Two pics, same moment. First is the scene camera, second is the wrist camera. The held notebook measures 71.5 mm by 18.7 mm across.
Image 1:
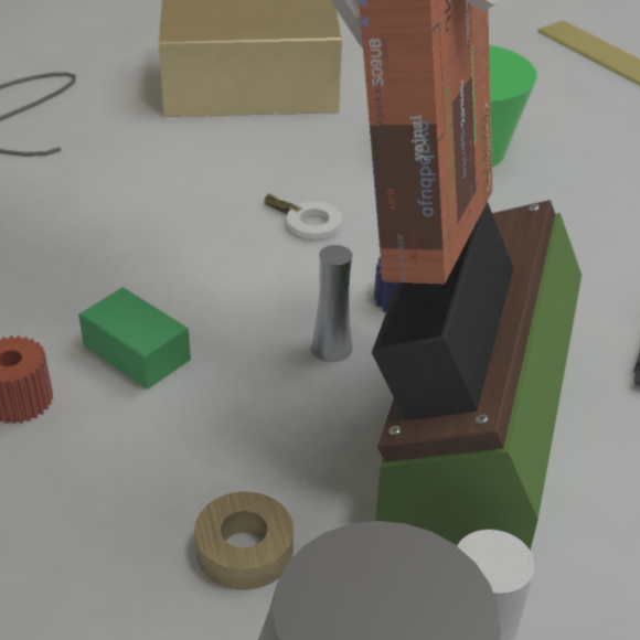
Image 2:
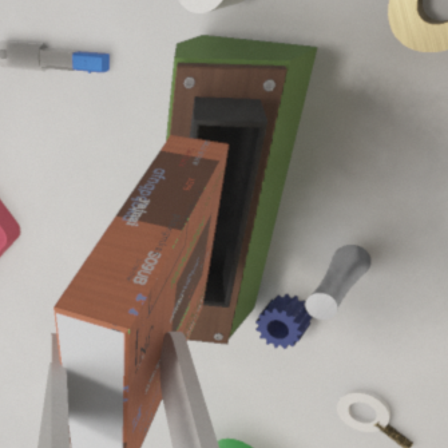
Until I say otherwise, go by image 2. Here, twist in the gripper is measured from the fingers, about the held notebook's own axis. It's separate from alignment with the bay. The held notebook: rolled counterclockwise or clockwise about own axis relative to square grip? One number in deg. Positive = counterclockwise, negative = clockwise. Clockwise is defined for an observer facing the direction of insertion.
6
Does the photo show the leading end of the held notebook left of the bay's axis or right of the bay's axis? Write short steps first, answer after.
Leading end at [188, 229], bay at [213, 223]
Gap along the axis ≈ 15.0 mm
Pushed straight in, it lands at [189, 212]
Its miss has a component of 24.1 px left
Scale that way ≈ 2.67 px/mm
Offset = 24.1 / 2.67 = 9.0 mm
So: Left
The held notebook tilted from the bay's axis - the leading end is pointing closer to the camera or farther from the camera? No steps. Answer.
Closer
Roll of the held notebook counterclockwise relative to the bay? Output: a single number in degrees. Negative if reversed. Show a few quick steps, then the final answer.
Across its leading end, its midline runs from [166, 224] to [212, 235]
Matched to the bay, that would run from [166, 224] to [212, 235]
So it's rolled about 0°
So: 0
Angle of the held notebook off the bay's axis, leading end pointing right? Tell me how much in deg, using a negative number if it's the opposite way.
16
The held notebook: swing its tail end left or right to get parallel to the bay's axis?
Right
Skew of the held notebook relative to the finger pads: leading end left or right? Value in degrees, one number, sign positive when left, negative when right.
-27
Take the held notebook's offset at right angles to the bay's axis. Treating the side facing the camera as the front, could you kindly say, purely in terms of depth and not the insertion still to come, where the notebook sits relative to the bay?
In front of it
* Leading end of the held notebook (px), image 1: [441, 234]
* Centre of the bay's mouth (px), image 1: [432, 271]
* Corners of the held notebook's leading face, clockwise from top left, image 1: [440, 192], [490, 193], [442, 284], [385, 282]
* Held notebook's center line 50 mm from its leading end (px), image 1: [433, 76]
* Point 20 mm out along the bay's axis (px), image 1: [410, 221]
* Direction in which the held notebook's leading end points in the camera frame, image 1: [0.13, 0.85, 0.51]
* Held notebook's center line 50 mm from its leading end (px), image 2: [140, 322]
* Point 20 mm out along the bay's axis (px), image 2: [214, 248]
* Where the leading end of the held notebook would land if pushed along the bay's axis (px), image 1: [457, 272]
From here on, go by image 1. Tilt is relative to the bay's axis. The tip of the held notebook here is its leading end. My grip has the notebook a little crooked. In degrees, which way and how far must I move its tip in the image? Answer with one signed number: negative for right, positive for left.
-18°
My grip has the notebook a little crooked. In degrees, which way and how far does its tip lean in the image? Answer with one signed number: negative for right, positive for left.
18°
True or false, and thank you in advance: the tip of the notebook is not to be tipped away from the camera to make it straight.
False
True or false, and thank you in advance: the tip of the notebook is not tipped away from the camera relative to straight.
True
